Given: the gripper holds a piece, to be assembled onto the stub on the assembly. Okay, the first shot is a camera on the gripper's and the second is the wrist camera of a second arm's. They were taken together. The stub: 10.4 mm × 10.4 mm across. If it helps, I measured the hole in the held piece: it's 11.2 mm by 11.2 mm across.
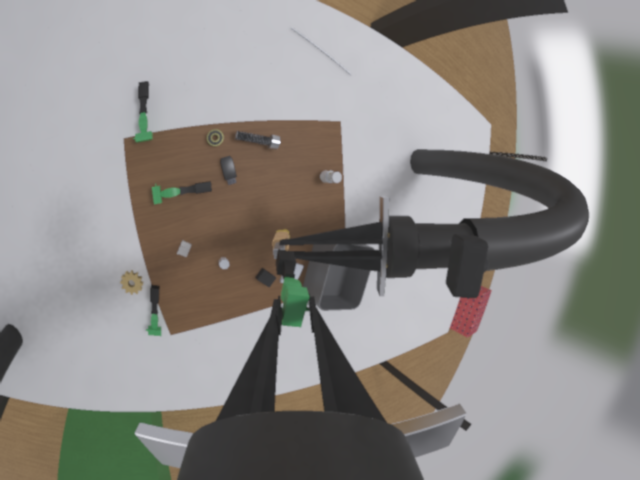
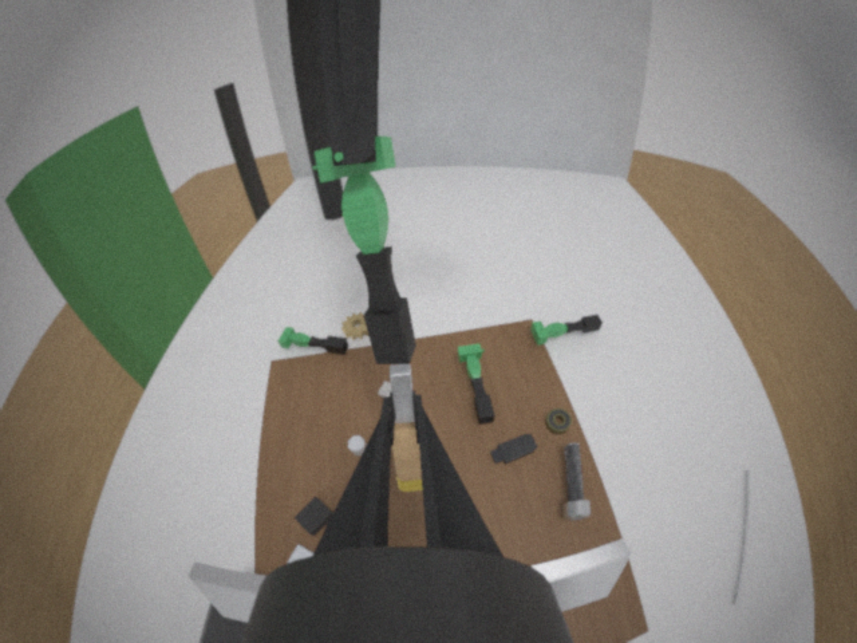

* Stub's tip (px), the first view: [278, 253]
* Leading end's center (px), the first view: [284, 257]
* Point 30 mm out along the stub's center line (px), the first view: [276, 263]
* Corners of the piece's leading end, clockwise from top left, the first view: [278, 248], [293, 251], [290, 265], [275, 263]
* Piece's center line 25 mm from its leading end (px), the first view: [286, 268]
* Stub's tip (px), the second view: [400, 368]
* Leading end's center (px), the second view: [396, 354]
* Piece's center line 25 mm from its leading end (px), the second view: [385, 305]
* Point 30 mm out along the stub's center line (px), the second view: [394, 311]
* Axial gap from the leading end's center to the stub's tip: 11.4 mm
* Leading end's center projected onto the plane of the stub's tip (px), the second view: [398, 376]
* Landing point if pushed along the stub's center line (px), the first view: [285, 254]
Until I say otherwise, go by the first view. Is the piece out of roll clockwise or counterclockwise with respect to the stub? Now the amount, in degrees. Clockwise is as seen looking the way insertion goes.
Clockwise, 17 degrees
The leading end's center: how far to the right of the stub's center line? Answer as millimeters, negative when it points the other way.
6.6
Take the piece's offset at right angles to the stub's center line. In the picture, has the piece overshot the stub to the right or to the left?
It has overshot to the right.
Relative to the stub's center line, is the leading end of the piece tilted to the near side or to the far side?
Near side
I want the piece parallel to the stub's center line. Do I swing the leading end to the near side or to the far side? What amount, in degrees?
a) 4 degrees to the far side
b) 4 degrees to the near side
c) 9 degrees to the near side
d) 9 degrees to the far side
a
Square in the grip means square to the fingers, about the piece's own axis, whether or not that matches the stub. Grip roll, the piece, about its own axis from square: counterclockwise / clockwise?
Clockwise
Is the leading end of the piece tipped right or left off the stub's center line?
Left
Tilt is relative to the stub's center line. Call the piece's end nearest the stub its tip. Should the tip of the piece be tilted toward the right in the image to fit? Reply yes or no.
yes
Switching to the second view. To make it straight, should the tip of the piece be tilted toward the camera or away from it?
The tip should be tilted 6° toward the camera.
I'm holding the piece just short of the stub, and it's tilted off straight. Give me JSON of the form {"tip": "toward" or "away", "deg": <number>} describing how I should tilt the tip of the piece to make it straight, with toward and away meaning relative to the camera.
{"tip": "toward", "deg": 6}
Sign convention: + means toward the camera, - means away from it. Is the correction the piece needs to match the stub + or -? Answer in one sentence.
The correction is -.
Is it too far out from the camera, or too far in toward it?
Too far in toward the camera, 6.6 mm.
